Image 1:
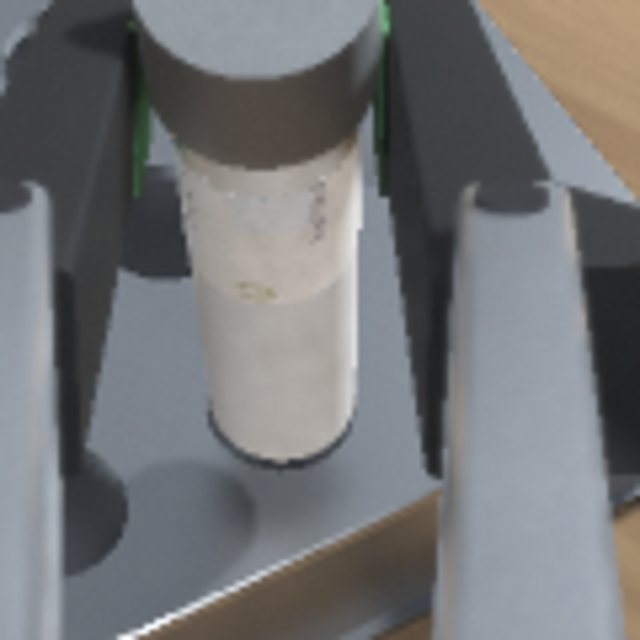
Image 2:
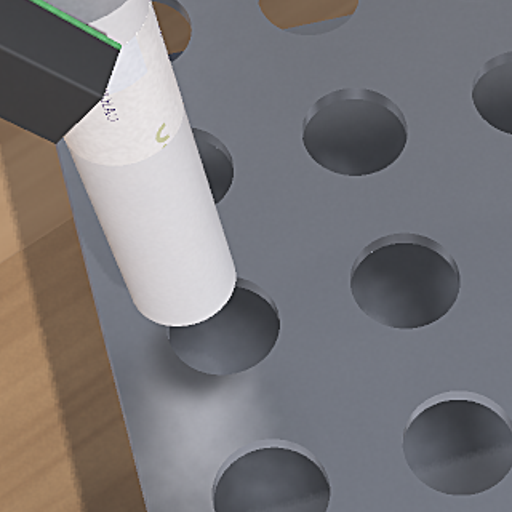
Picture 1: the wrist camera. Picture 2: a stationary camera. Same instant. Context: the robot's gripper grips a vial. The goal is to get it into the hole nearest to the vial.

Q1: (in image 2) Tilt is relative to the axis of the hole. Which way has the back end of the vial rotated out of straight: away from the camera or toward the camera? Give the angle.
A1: Away from the camera, 4°

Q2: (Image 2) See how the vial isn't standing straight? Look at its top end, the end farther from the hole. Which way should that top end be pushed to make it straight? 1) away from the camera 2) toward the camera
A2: 2

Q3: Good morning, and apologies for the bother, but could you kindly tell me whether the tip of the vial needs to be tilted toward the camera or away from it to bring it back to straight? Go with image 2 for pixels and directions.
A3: Away

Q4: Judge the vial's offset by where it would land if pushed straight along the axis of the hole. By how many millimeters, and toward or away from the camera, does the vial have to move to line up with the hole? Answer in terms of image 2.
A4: 2 mm toward the camera.

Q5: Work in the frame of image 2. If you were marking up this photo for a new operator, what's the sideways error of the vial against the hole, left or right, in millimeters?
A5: Left, 5 mm

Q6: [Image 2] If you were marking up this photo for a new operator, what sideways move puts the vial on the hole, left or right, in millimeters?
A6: Right, 5 mm

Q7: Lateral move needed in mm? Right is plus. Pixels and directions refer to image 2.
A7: 5 mm

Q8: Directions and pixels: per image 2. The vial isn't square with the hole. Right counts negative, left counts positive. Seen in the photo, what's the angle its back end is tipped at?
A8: 5°

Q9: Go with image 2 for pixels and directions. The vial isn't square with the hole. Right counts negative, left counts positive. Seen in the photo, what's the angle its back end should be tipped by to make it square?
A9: -5°

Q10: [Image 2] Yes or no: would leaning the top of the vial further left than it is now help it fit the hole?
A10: no
